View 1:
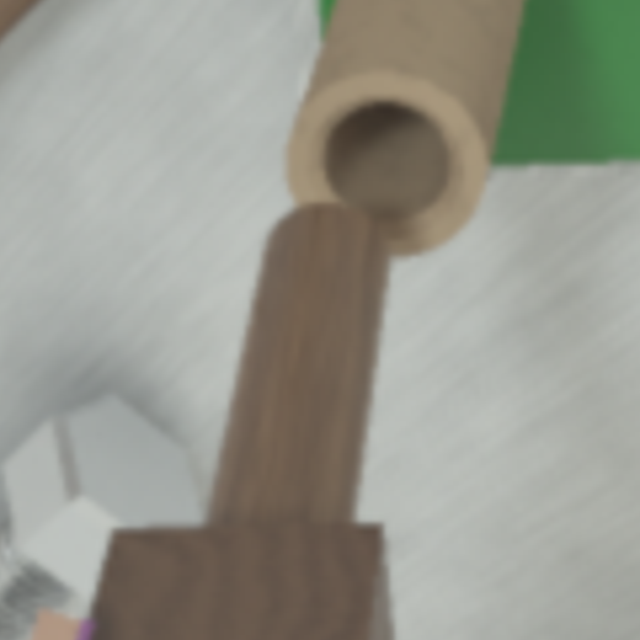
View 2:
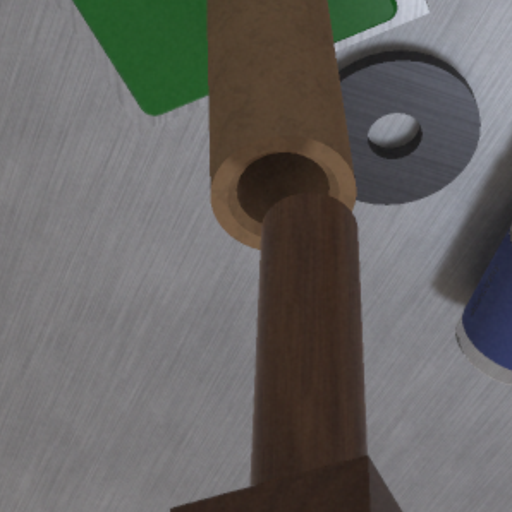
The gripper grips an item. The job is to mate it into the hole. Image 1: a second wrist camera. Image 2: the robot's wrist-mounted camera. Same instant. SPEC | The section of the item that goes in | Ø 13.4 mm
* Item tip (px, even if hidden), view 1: (328, 251)
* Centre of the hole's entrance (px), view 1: (384, 170)
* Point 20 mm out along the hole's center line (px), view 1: (354, 276)
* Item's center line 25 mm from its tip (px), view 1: (301, 404)
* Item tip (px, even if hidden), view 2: (309, 224)
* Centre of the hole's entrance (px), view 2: (283, 196)
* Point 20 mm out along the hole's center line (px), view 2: (291, 286)
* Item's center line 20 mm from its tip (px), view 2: (309, 323)
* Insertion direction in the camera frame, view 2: [-0.07, -0.73, 0.68]
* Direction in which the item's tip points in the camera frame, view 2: [0.00, -0.73, 0.69]
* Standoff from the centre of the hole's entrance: 11.7 mm
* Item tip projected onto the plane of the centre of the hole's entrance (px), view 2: (304, 174)
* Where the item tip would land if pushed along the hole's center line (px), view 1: (346, 191)
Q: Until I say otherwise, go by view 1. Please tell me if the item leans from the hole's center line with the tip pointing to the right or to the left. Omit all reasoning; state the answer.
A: Left
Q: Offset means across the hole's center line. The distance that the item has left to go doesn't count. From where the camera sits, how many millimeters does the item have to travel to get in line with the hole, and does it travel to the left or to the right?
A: 3.3 mm, to the right
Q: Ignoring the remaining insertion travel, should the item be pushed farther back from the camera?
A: No.
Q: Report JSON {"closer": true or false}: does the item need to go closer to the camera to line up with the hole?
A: {"closer": true}
